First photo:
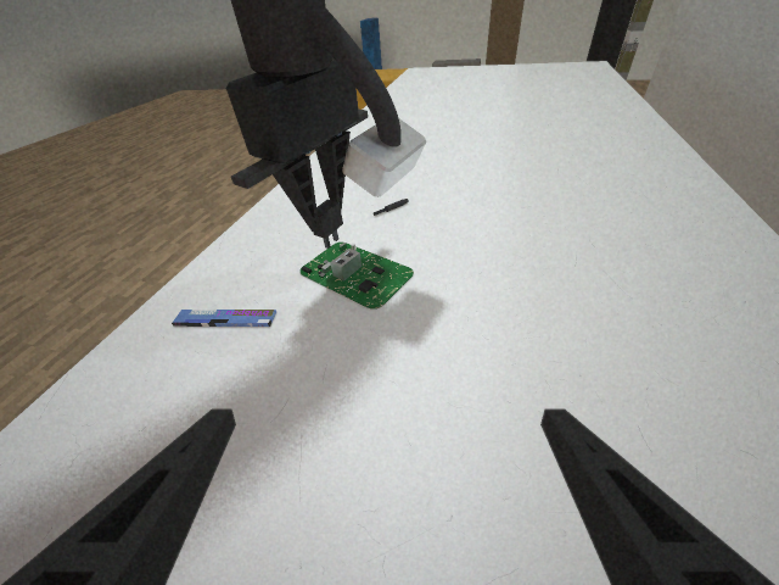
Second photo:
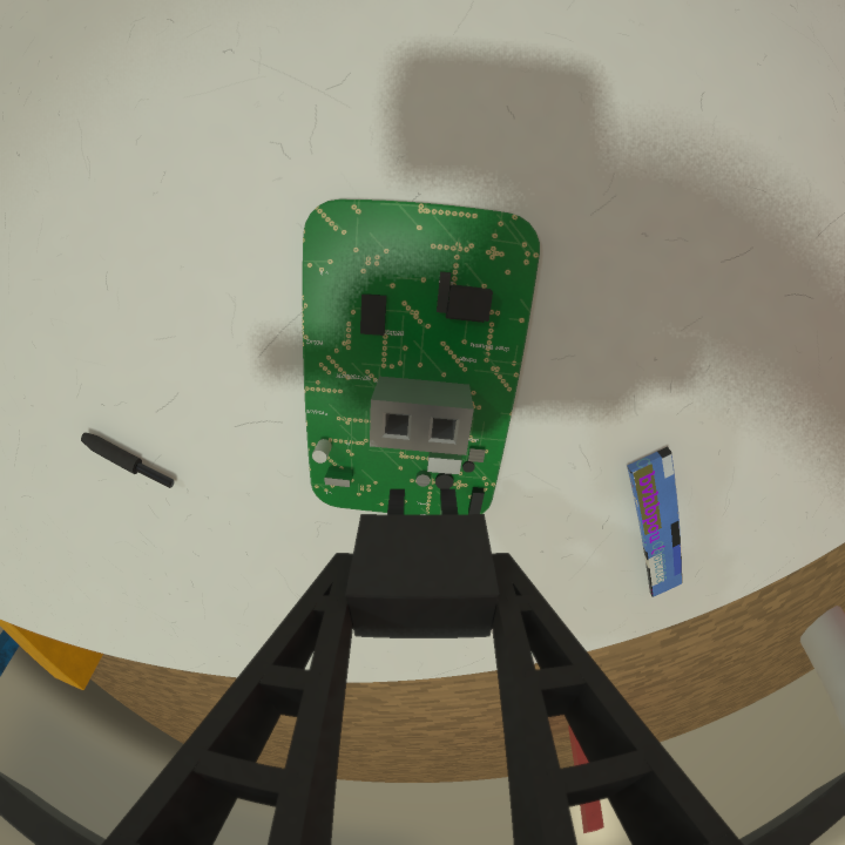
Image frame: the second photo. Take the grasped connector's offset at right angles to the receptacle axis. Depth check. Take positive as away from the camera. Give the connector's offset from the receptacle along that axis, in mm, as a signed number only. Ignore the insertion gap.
+11
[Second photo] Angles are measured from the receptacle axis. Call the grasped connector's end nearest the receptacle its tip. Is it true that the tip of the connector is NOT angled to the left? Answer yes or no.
no
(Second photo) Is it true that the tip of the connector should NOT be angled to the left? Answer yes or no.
yes
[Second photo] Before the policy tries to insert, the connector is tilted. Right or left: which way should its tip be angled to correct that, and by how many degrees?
Right, 2 degrees
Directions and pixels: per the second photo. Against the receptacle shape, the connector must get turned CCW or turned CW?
CW
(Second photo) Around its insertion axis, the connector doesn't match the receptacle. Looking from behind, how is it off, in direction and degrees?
Counter-clockwise by 5°
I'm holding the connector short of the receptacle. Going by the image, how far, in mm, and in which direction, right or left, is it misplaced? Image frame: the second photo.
2 mm, right
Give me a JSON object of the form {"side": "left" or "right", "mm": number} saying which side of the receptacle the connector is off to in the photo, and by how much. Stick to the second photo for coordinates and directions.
{"side": "right", "mm": 2}
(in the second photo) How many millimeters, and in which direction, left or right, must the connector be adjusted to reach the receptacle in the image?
2 mm, left
